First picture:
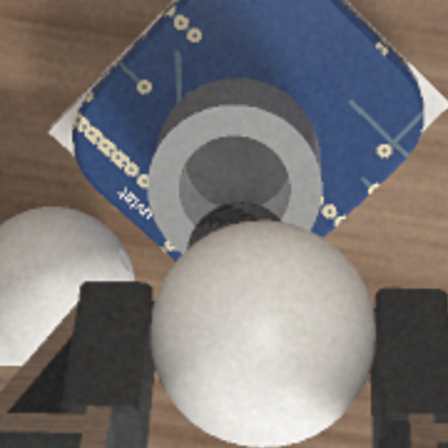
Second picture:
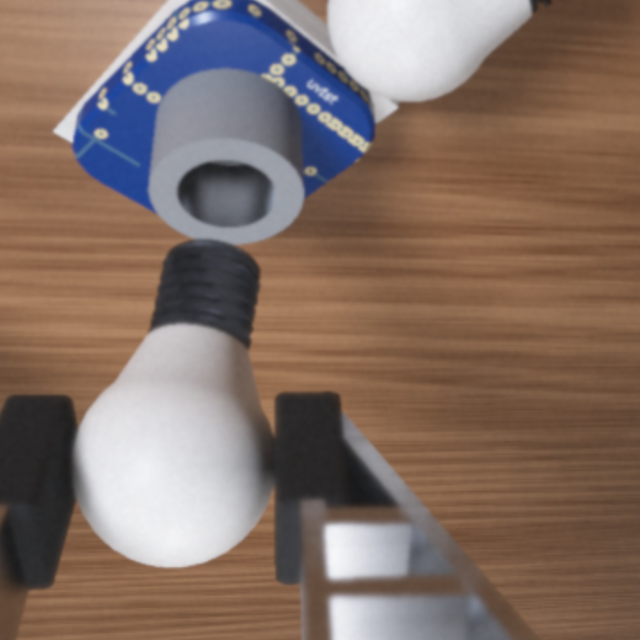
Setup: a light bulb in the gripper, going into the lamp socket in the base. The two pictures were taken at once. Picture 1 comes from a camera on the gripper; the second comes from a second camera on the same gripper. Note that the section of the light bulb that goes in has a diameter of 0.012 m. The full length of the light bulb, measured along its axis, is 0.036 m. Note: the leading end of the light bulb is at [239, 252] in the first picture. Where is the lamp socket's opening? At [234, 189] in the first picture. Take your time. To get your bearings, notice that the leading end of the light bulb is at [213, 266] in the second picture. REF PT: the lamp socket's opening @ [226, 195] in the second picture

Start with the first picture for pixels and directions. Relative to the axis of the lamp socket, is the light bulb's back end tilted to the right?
Yes
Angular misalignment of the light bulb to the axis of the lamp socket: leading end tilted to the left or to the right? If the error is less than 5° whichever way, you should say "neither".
Left
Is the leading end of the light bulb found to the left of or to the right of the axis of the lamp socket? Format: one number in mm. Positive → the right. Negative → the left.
+1.2
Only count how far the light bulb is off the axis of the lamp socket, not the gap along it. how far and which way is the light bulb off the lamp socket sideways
1.2 mm right
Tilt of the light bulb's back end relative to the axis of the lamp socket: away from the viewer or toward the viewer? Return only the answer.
Toward
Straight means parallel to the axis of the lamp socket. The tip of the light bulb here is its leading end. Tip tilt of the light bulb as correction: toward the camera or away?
As correction, the tip should be tilted 3° toward the camera.
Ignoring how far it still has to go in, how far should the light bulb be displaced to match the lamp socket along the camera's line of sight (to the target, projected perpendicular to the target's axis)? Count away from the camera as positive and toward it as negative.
-2.5 mm
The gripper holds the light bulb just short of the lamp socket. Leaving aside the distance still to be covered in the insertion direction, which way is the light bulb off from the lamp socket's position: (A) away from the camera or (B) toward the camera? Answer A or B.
A
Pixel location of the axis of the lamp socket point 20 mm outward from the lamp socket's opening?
[228, 248]
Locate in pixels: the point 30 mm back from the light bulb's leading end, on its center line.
[268, 351]
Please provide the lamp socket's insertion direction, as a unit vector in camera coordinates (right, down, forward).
[0.01, -0.34, 0.94]
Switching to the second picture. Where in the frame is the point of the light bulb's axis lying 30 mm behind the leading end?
[168, 505]
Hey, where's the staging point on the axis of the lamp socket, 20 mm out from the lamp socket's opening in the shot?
[221, 320]
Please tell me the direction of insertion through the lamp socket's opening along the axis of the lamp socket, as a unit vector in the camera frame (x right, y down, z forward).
[-0.03, -0.82, 0.57]
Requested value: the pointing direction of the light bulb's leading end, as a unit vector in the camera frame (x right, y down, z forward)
[0.09, -0.84, 0.53]
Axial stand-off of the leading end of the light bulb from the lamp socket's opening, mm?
14.0 mm
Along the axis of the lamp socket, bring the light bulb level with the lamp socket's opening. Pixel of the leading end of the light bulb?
[217, 181]
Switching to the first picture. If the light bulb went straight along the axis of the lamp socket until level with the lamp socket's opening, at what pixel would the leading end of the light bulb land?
[243, 211]
